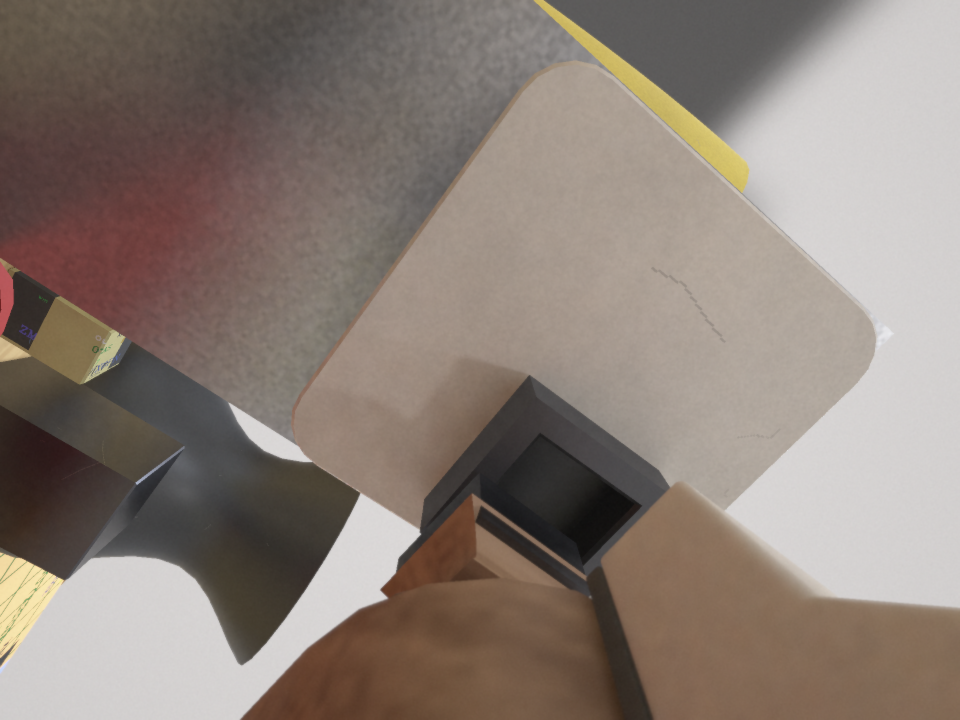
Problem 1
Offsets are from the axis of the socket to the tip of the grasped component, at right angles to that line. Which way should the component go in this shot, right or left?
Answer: It should go right.

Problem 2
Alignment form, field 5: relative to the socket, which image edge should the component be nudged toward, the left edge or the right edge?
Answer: Right edge

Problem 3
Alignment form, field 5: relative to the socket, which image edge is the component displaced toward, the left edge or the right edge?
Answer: Left edge

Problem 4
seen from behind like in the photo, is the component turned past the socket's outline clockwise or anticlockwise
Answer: clockwise

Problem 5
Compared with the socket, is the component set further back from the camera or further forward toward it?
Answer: Further back
